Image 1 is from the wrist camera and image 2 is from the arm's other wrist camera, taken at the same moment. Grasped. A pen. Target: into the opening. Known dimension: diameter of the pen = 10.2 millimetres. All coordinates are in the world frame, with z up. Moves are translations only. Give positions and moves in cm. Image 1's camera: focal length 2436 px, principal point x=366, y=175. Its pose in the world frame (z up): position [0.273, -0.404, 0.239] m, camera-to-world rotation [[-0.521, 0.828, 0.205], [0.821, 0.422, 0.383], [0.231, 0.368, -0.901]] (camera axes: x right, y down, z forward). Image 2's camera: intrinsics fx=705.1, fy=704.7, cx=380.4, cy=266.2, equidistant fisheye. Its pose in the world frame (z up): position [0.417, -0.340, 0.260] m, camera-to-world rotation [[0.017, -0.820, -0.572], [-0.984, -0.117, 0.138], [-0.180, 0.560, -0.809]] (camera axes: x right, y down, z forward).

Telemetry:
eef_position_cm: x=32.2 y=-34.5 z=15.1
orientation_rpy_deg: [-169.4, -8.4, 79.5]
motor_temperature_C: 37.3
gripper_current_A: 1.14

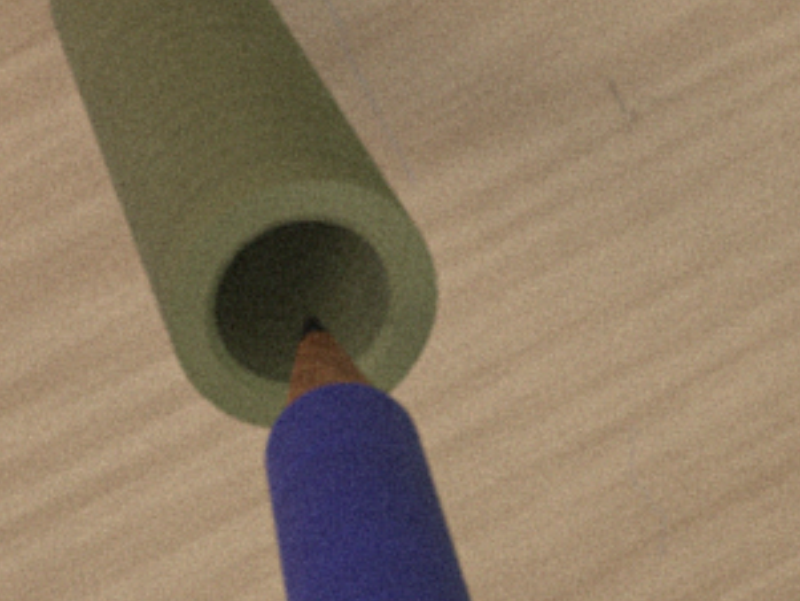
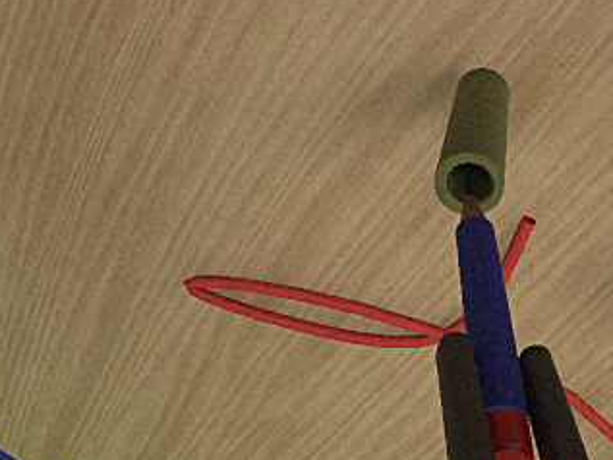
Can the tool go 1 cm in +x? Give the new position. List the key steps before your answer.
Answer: Now at x=32.2 y=-34.5 z=15.1
Move by x=1.0 y=0.0 z=0.0
x: 32.2 + 1.0 = 33.2
y: -34.5 + 0.0 = -34.5
z: 15.1 + 0.0 = 15.1
Final answer: x=33.2 y=-34.5 z=15.1

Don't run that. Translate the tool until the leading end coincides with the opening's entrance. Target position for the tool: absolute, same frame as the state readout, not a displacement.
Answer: x=32.2 y=-34.5 z=14.9
